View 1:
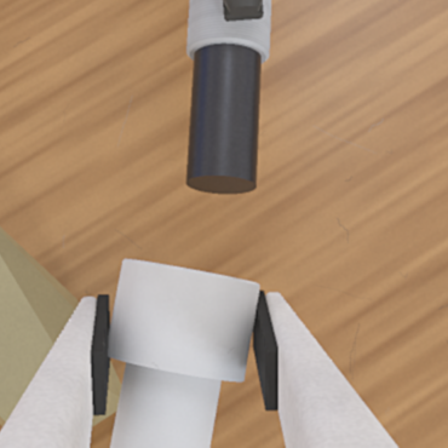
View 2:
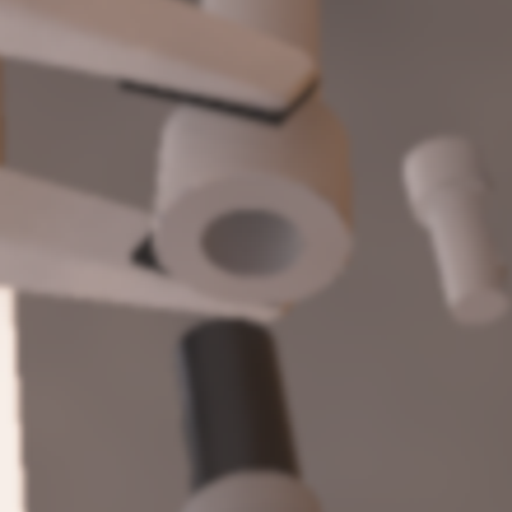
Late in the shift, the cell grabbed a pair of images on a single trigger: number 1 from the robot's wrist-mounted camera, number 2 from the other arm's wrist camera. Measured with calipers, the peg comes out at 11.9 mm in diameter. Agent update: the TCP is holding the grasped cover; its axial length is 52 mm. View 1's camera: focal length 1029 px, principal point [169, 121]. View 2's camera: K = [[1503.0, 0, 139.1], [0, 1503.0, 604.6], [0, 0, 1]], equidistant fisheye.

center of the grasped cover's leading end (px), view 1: [191, 271]
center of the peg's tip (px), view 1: [221, 185]
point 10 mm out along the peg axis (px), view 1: [218, 244]
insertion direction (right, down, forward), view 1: [0.07, -0.95, 0.32]
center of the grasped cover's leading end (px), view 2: [252, 244]
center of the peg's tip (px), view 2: [225, 354]
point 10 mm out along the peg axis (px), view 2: [216, 294]
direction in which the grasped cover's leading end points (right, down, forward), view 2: [-0.08, 0.88, -0.48]
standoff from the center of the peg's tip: 13.9 mm
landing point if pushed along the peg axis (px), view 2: [267, 325]
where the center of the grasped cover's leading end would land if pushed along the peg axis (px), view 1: [196, 190]
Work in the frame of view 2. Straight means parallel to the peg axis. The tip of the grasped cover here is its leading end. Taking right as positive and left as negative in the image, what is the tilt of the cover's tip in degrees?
-9.6°
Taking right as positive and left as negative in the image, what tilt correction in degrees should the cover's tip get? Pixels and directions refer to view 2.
9.6°
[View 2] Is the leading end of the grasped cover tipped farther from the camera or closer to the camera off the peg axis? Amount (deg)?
5.6° farther
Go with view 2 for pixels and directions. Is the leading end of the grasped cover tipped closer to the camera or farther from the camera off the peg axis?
farther
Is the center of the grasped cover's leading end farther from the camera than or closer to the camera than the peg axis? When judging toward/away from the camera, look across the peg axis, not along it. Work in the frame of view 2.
closer
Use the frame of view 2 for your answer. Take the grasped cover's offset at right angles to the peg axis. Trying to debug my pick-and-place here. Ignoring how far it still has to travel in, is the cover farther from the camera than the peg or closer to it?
Closer
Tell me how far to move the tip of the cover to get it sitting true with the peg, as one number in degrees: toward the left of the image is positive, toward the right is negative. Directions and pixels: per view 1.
6.9°
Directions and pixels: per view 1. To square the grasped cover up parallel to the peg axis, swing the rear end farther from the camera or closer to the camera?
closer
